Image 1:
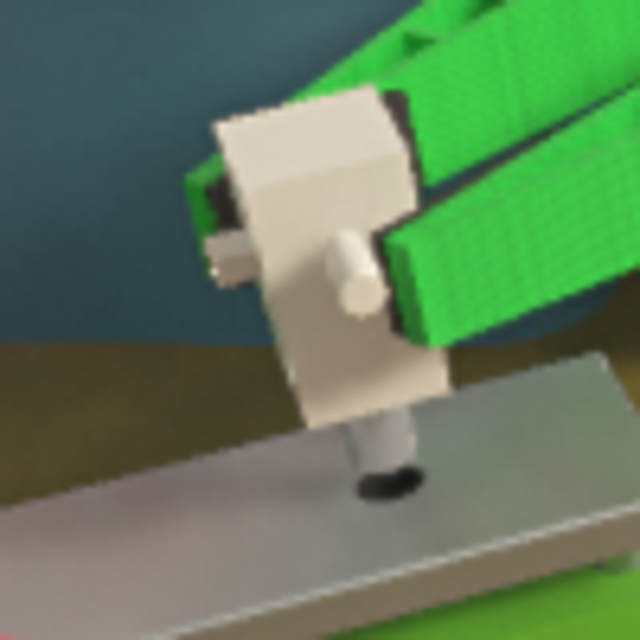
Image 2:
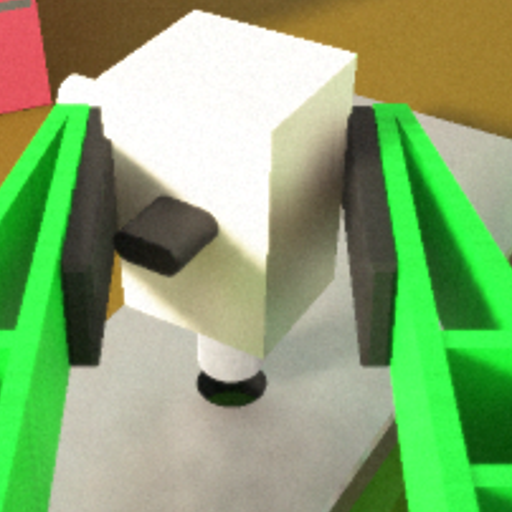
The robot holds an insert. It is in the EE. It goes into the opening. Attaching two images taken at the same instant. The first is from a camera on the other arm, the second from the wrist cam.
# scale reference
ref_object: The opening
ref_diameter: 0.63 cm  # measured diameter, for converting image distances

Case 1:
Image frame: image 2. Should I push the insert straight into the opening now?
Yes. It's lined up and straight, so guide it straight in.
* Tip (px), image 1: (383, 456)
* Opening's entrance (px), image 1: (390, 483)
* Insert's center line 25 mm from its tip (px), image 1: (321, 190)
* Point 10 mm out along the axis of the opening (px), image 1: (366, 381)
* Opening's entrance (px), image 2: (231, 382)
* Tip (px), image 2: (231, 360)
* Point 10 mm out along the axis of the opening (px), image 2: (231, 295)
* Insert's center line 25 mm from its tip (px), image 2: (229, 119)
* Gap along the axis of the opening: 3 mm
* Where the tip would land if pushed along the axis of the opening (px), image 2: (231, 382)
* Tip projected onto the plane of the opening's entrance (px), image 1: (390, 483)
